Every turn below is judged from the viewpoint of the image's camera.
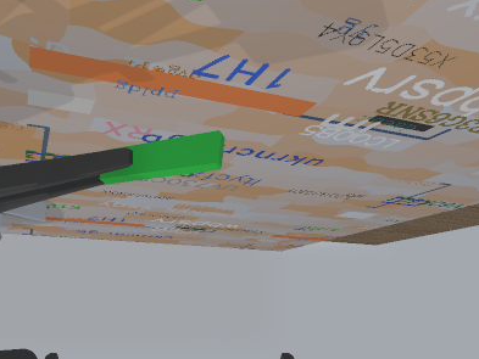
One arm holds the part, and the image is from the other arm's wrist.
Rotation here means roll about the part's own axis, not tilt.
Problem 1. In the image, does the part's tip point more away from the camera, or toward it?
Toward
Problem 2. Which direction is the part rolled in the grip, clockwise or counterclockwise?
Clockwise
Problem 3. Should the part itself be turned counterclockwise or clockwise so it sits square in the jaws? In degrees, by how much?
12.2° counterclockwise
